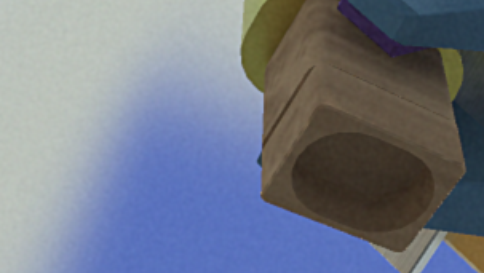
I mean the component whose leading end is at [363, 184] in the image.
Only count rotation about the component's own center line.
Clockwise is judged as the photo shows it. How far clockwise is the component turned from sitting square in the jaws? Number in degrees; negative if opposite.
4

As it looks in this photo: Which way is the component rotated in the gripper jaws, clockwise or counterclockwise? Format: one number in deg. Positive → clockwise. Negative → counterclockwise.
4

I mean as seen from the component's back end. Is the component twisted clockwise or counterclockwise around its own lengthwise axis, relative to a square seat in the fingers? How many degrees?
Counterclockwise, 4 degrees

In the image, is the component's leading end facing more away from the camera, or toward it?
Toward
